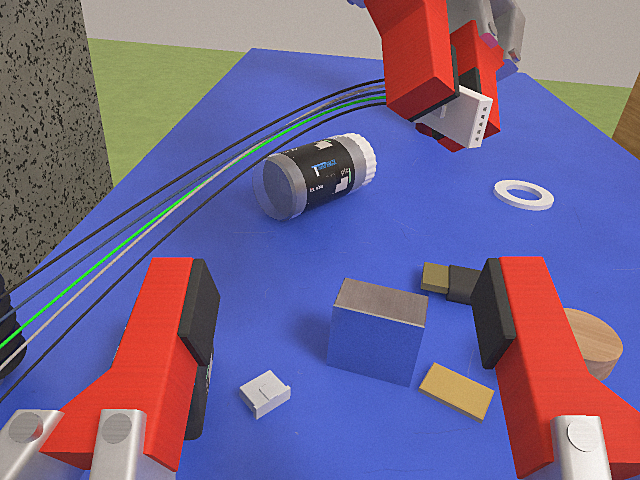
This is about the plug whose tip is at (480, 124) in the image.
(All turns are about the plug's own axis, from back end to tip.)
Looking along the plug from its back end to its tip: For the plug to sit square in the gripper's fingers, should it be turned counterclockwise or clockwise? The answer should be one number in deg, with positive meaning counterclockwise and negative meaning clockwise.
31
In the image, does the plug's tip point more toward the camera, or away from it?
Toward
